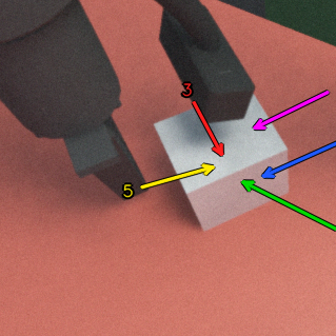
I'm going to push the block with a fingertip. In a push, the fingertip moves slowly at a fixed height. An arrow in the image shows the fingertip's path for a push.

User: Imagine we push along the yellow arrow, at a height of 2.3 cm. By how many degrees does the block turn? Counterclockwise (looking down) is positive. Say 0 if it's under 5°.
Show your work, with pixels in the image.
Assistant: The push goes from (142, 187) to (212, 167).
In the image, it goes mostly right.
The center of mass is at (225, 160). Projected to the push's height, it's at (226, 164).
The push's line passes through the center of mass.
Pushing right, through the center of mass, slides it with almost no turn.
Answer: 0
